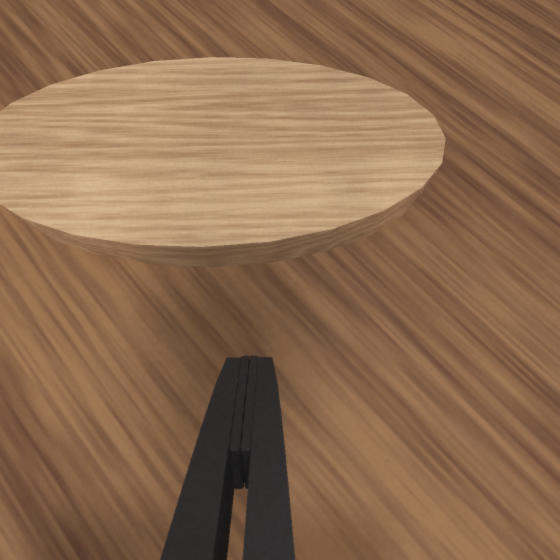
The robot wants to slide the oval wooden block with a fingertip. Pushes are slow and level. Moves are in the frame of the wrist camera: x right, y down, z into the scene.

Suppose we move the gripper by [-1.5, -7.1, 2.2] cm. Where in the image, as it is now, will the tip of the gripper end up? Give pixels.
[214, 169]

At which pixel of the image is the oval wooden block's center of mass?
[211, 160]

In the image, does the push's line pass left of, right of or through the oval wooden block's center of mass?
Through it

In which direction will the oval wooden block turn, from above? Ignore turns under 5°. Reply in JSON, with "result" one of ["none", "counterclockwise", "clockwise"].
{"result": "none"}

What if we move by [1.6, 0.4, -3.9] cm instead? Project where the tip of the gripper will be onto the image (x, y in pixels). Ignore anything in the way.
[315, 443]
